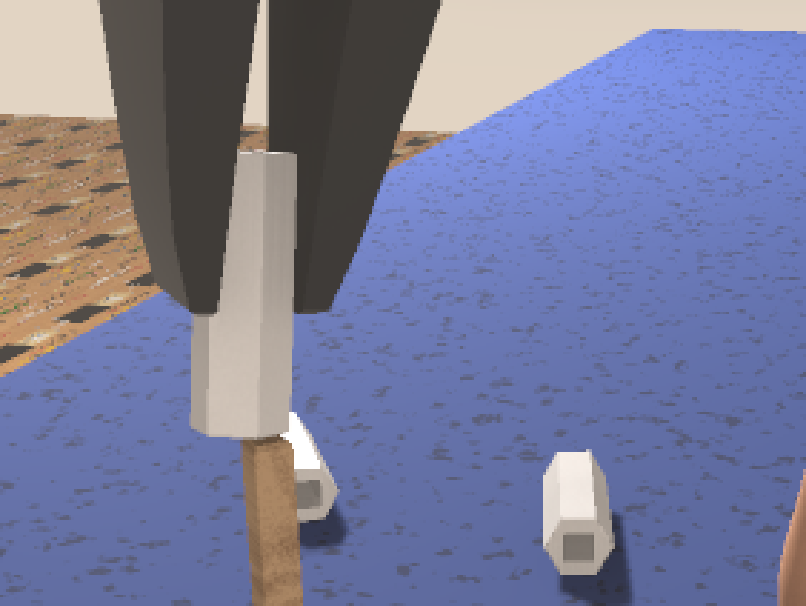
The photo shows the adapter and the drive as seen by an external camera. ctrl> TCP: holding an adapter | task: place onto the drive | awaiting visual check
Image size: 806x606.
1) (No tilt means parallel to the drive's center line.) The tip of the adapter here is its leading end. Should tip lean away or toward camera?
away
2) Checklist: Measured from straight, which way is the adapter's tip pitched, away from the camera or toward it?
The tip is pitched 8° toward the camera.
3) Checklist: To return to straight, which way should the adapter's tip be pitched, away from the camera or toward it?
The tip should be pitched 8° away from the camera.
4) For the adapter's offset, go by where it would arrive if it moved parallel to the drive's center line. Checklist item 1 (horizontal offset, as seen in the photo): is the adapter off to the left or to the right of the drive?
Left
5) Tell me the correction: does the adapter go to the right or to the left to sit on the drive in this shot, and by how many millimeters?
To the right, 4 millimeters
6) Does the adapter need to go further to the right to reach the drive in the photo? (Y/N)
Y
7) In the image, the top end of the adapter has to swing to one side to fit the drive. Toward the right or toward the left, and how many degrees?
Toward the left, 5°
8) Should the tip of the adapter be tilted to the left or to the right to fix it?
The tip should be tilted to the right.
